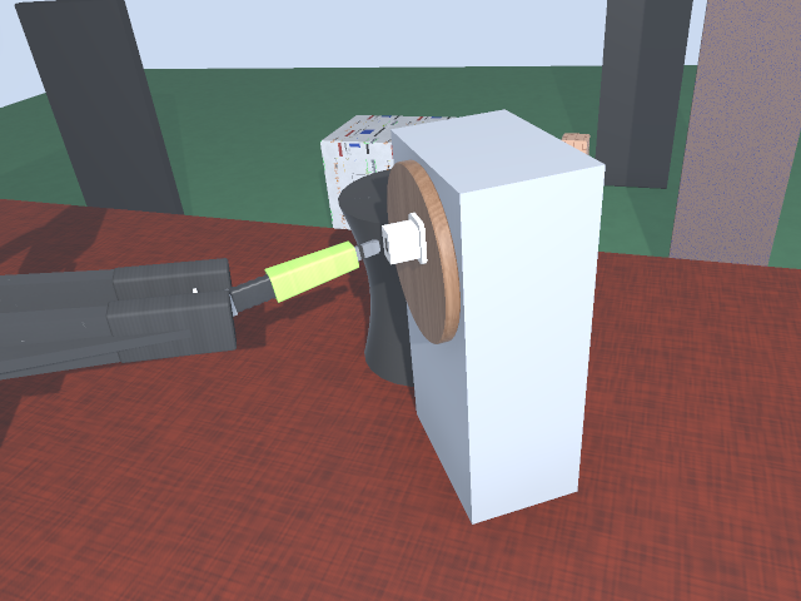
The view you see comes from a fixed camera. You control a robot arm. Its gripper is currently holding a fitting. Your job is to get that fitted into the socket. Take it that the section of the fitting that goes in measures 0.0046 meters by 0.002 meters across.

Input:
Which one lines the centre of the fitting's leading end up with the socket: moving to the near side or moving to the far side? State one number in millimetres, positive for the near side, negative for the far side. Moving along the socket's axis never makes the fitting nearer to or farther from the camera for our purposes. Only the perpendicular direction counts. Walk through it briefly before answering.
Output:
Leading end at (378, 244), socket at (386, 245)
Gap along the axis ≈ 2.2 mm
Pushed straight in, it lands at (385, 243)
Its miss has a component of 0.6 px to the far side
Scale that way ≈ 0.65 px/mm
Offset = 0.6 / 0.65 = 0.9 mm
So: 0.9

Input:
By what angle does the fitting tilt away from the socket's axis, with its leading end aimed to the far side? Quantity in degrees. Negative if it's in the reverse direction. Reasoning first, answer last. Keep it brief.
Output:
If it were straight, the fitting would be seen about 79° from end-on
It's seen about 75° from end-on
Its tail end leans 79 - 75 = 4° to the near side, so its leading end points to the far side
So: 4

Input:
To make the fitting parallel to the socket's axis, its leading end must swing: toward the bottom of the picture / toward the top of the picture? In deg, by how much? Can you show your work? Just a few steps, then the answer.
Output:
Leading end at (378, 244)
30 mm back along its center line: (289, 278)
If it were straight, that would be at (284, 264)
The difference has a component of 15.1 px toward the bottom of the picture
At about 3.29 px/mm, that's 15.1 / 3.29 = 4.6 mm
Its tail end leans asin(4.6 / 30) = 9° that way, so its leading end points toward the top of the picture
So: 9° down
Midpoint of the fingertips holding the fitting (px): (232, 303)
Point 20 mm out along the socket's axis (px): (324, 258)
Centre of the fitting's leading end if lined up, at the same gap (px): (379, 246)
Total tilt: 10°
